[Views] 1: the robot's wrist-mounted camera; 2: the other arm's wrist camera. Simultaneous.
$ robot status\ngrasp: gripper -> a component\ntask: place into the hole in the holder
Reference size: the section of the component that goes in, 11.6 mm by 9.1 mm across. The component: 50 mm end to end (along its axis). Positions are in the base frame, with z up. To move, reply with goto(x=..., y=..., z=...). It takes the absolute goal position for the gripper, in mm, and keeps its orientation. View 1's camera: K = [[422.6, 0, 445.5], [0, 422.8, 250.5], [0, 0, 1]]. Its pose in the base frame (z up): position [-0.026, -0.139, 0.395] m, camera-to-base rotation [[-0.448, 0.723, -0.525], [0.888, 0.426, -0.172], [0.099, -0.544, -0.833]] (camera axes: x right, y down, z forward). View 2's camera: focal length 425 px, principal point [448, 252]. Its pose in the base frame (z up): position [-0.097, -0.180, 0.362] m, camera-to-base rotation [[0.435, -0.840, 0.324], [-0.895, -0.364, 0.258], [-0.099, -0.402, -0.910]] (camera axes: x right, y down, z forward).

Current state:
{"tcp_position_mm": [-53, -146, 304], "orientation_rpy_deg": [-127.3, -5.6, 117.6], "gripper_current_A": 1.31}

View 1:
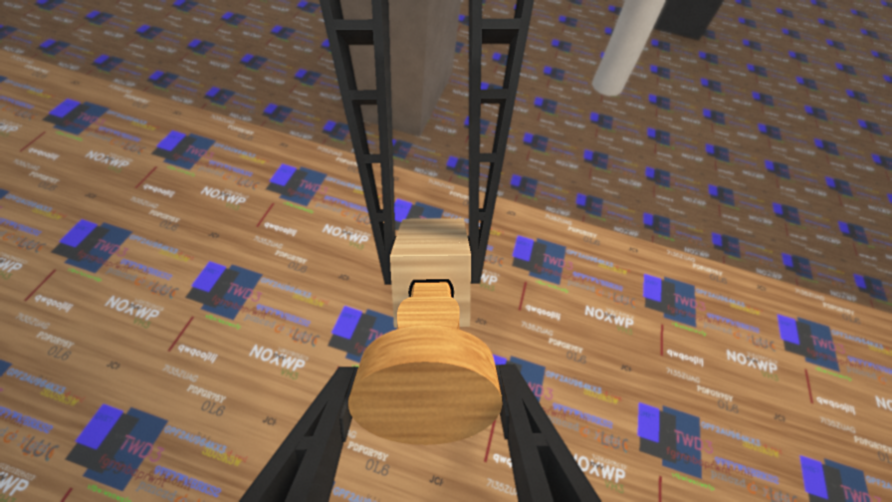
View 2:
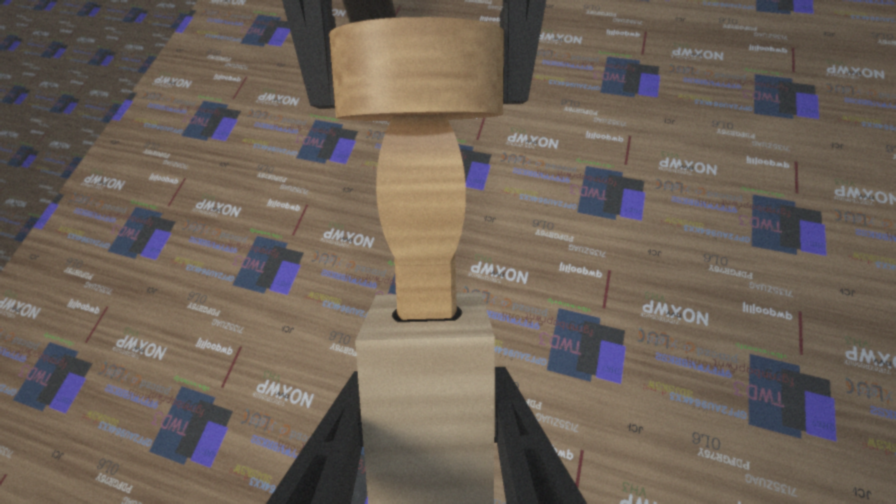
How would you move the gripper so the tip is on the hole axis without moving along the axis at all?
goto(x=-53, y=-146, z=304)
